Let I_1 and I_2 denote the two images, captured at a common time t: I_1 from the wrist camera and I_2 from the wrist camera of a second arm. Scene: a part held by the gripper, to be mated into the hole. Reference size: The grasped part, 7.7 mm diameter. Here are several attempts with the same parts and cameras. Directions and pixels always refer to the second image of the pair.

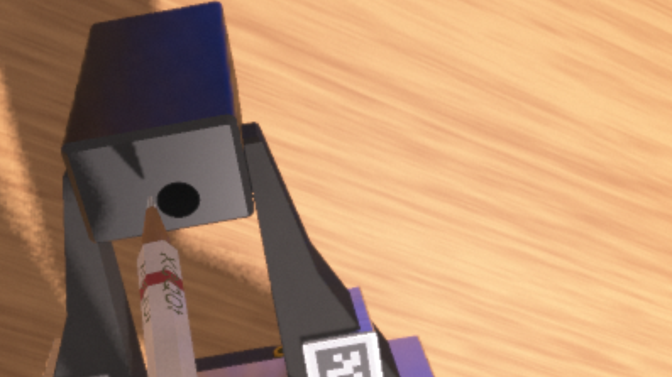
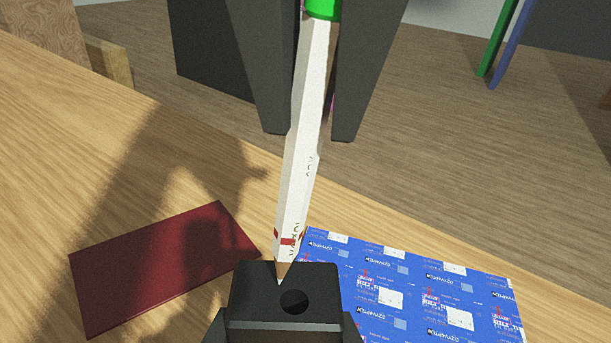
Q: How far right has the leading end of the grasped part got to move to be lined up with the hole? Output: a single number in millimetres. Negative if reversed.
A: 5
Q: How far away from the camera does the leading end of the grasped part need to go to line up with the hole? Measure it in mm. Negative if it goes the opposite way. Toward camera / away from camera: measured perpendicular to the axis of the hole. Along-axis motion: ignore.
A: -4
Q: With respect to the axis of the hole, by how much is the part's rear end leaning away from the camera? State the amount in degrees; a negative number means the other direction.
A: -6
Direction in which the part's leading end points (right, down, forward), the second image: [-0.11, 0.74, 0.66]

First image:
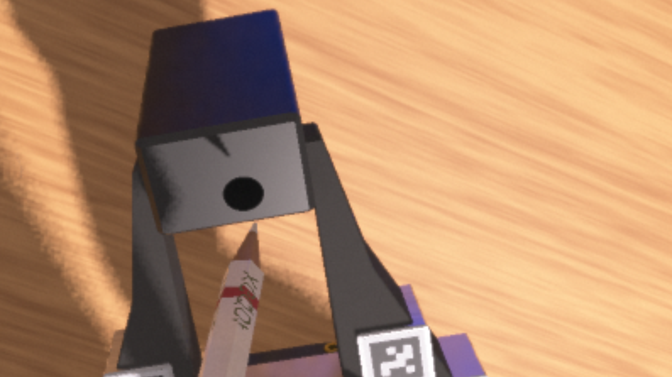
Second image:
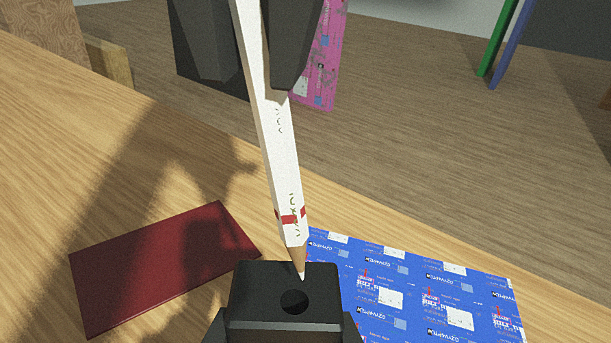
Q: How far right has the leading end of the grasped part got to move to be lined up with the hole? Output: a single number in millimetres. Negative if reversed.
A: -2
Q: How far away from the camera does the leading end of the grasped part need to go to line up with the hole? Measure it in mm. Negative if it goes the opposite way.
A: 0
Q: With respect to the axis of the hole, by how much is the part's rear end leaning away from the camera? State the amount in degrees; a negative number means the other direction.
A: 2
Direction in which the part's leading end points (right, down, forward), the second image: [0.14, 0.83, 0.55]

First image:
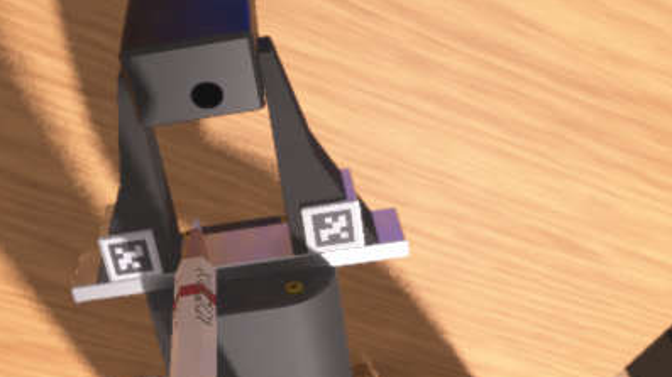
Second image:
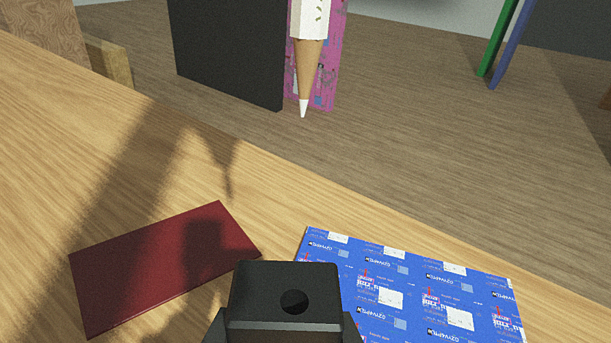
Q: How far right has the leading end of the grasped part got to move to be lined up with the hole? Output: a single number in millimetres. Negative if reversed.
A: 1
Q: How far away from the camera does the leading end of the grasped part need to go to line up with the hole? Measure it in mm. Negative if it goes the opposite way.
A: -9
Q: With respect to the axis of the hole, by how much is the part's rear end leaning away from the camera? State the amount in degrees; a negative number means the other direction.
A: 8
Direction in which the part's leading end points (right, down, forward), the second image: [-0.06, 0.88, 0.47]

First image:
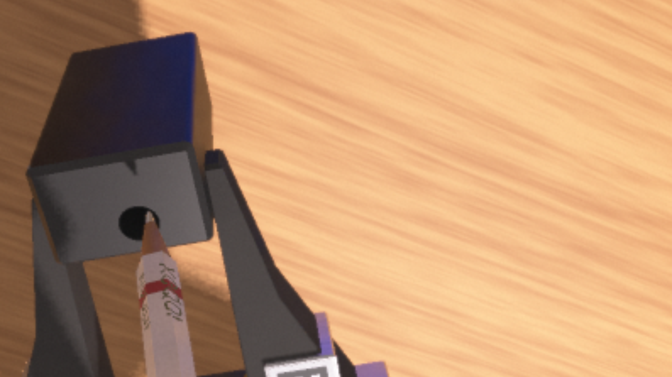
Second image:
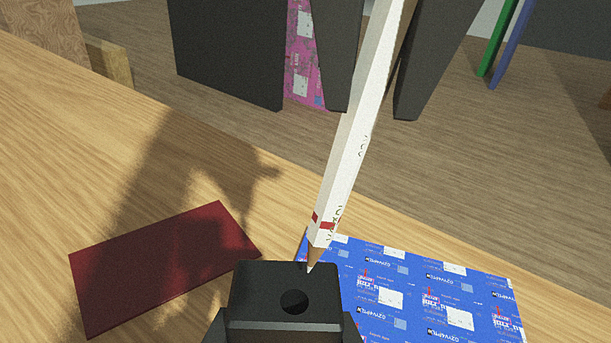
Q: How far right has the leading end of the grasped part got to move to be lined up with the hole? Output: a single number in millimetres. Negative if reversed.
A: -4
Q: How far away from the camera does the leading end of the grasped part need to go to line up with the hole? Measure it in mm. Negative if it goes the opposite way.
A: -7
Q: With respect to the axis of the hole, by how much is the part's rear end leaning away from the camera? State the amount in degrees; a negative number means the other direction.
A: -4
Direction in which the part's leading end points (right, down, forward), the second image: [-0.15, 0.76, 0.64]

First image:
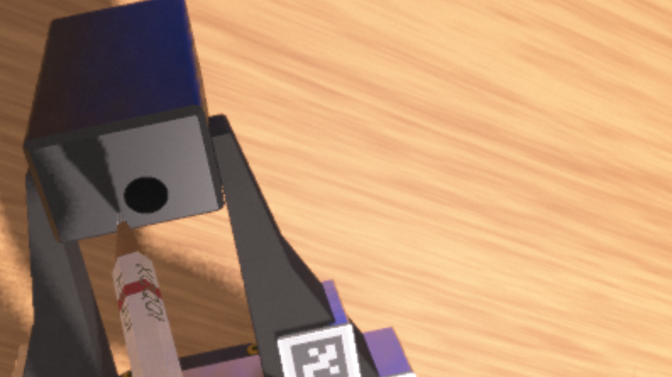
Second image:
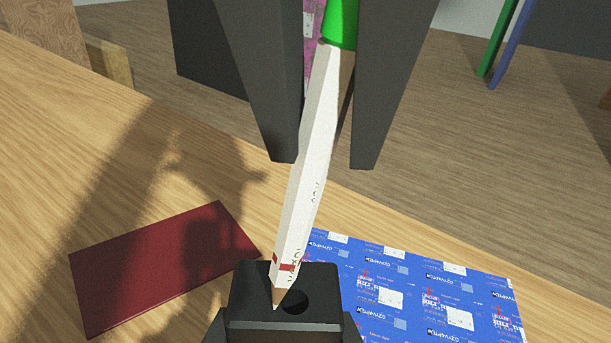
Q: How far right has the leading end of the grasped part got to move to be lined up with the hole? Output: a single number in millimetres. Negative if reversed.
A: 6
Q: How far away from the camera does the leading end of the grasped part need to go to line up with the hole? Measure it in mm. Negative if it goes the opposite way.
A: 3
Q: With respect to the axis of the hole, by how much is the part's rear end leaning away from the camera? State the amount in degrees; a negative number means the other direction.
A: -3
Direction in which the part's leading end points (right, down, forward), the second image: [-0.16, 0.76, 0.62]

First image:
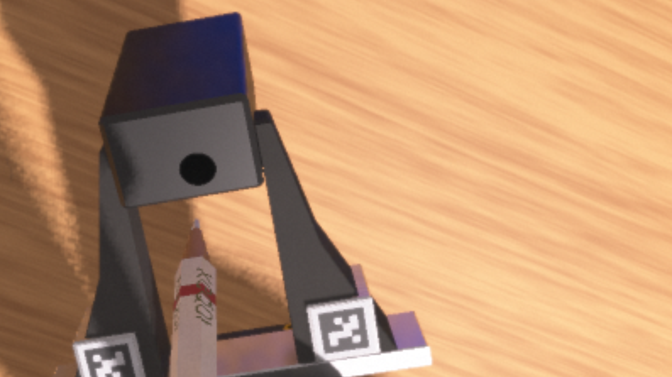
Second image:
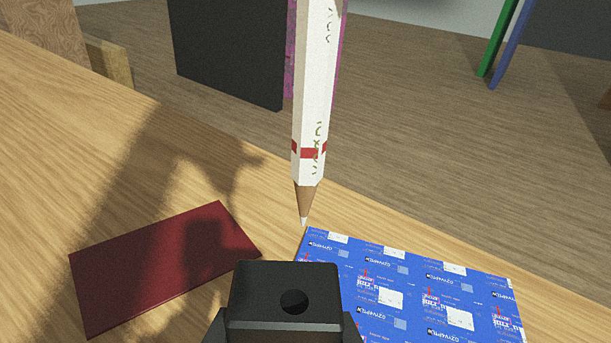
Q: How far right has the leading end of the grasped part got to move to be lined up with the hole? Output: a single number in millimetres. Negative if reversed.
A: -1
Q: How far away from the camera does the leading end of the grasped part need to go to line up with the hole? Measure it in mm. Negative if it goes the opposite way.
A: -4
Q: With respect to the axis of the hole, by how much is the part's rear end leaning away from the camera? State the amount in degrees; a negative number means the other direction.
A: -3
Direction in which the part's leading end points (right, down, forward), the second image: [-0.03, 0.78, 0.63]
